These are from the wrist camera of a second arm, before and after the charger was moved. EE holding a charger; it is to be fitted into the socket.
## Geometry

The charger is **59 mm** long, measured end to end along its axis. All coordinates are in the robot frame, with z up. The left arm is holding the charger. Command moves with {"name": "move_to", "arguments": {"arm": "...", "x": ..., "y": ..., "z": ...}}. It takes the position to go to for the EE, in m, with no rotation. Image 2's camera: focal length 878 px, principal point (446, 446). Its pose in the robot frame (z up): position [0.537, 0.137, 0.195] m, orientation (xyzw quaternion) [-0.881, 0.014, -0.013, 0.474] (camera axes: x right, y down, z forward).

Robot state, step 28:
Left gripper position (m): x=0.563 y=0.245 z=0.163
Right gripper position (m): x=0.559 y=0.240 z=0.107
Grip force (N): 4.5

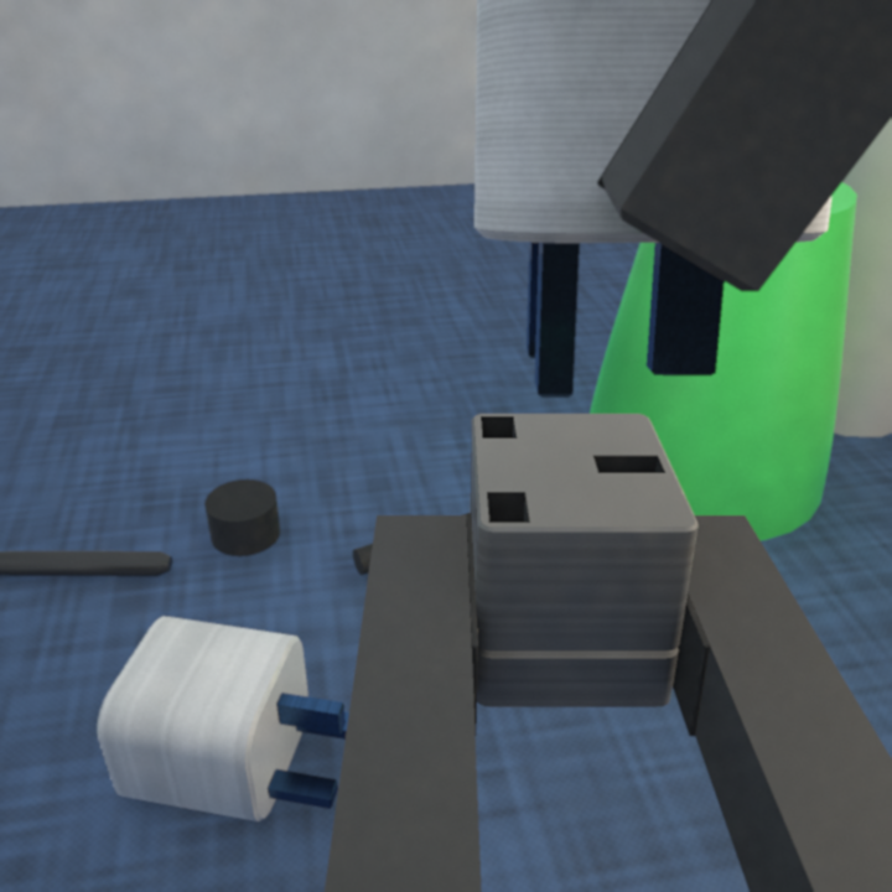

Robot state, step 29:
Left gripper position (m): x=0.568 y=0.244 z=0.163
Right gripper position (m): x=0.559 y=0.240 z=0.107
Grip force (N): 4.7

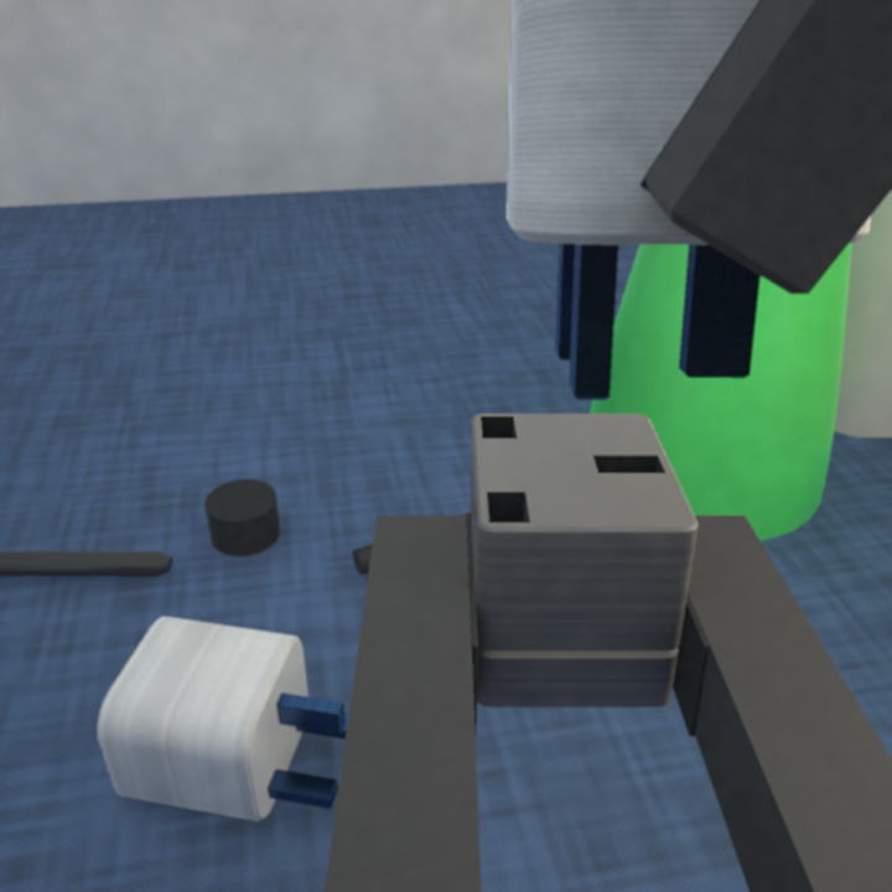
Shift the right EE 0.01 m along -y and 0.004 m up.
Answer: {"name": "move_to", "arguments": {"arm": "right", "x": 0.559, "y": 0.230, "z": 0.111}}
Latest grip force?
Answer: 4.7 N
